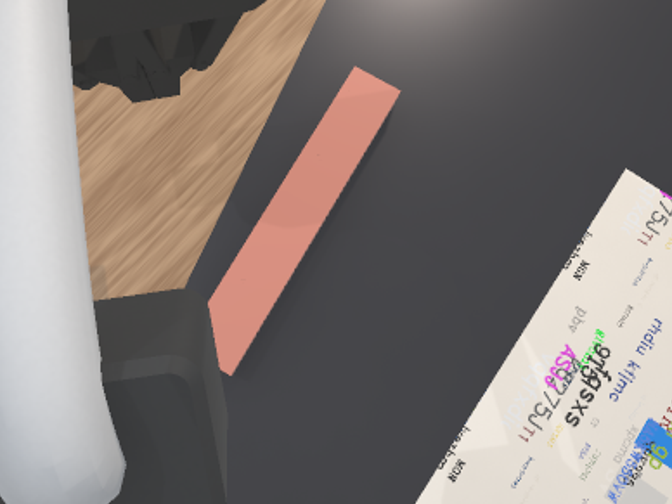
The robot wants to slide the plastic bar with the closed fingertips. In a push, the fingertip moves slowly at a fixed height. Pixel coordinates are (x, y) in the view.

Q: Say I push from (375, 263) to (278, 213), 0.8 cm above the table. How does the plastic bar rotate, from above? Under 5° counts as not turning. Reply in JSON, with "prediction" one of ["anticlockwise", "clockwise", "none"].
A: {"prediction": "clockwise"}
